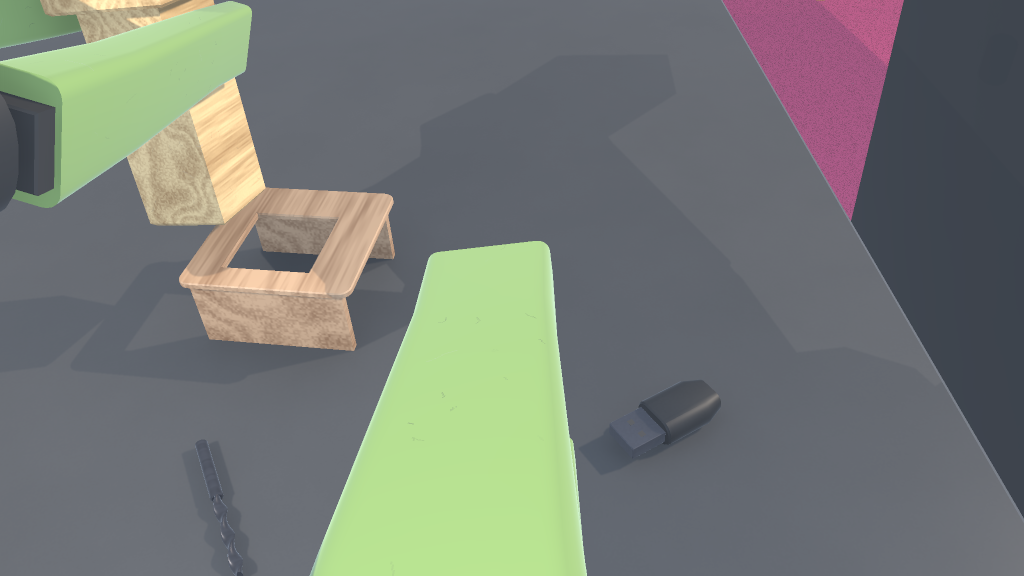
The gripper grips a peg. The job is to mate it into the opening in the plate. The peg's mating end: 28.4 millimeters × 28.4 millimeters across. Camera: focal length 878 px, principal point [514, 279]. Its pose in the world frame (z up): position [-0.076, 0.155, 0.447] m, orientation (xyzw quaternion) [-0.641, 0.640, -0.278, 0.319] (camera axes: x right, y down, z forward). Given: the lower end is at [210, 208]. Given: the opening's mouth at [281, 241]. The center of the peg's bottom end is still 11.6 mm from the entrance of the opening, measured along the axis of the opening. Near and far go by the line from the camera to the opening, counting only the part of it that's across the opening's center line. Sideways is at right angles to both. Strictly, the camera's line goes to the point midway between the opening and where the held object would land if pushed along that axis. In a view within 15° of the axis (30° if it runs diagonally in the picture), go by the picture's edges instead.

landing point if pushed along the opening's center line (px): [219, 235]
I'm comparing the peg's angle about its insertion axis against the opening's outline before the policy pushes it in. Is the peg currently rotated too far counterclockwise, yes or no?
No.
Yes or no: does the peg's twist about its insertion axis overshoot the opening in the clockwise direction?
Yes
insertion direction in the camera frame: [0.05, 0.77, 0.64]
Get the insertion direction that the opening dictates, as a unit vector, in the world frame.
[0.00, 0.00, -1.00]
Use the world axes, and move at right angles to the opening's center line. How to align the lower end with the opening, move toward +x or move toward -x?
-x
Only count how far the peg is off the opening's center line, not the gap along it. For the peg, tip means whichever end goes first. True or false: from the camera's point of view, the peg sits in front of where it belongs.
False
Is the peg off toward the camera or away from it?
away
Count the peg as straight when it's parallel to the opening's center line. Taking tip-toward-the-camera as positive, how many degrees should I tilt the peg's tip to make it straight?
-12 degrees
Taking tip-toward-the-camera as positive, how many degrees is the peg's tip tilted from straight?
12 degrees
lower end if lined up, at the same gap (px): [274, 214]
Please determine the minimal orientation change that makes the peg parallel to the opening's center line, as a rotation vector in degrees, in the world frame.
[4, -11, 0]
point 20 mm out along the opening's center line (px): [268, 193]
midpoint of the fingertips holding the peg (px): [158, 15]
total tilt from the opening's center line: 12 degrees
